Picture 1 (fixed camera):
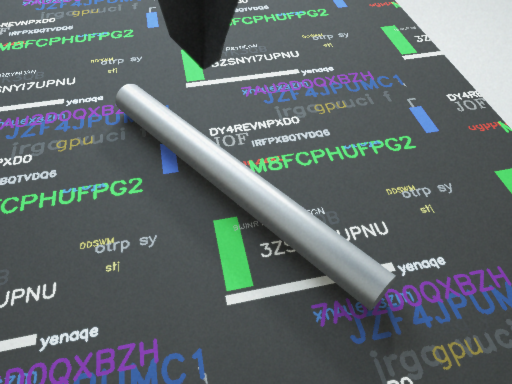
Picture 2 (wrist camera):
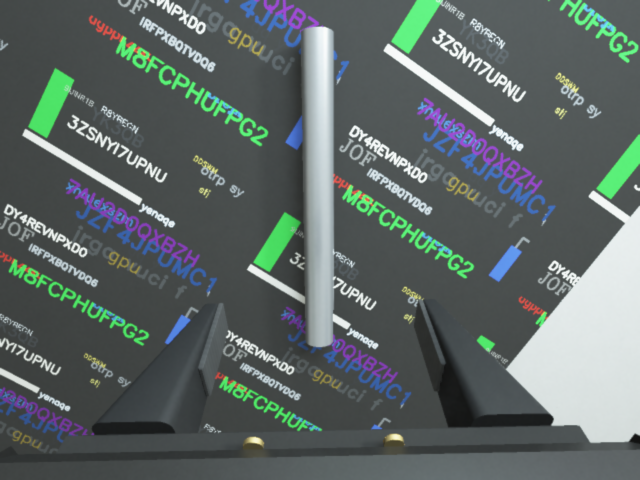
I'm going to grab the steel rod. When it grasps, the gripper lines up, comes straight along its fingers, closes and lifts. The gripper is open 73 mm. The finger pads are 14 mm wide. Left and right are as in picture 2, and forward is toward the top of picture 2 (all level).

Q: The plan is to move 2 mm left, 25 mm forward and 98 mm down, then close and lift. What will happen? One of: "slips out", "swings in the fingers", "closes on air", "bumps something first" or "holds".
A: closes on air

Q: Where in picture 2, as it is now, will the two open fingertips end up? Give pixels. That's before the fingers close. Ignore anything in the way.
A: (257, 214) and (373, 212)
